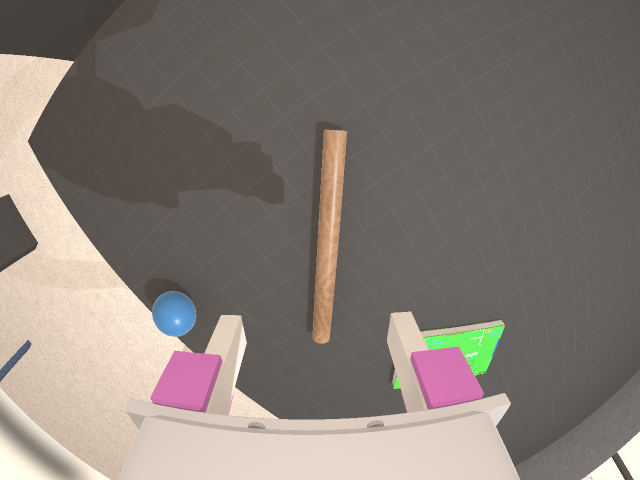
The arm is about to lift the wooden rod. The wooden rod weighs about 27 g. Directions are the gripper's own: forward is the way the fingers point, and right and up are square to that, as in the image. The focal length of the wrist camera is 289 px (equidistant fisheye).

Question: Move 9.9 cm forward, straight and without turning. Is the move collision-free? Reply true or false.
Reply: true

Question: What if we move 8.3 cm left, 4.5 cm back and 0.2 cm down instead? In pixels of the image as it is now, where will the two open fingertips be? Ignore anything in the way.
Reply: (70, 373) and (192, 403)

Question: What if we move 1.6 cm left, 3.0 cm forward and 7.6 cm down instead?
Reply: (248, 381) and (344, 382)

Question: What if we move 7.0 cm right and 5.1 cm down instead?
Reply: (376, 391) and (480, 376)

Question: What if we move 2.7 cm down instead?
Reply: (252, 367) and (382, 365)
